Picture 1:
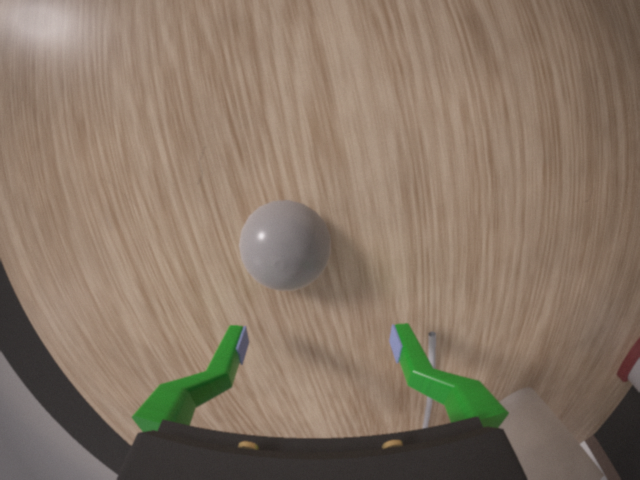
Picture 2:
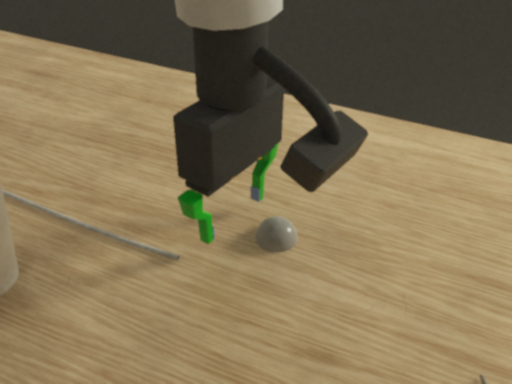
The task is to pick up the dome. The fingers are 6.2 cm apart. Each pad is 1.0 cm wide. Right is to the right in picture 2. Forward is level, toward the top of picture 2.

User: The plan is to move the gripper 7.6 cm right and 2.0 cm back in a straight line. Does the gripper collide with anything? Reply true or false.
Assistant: false
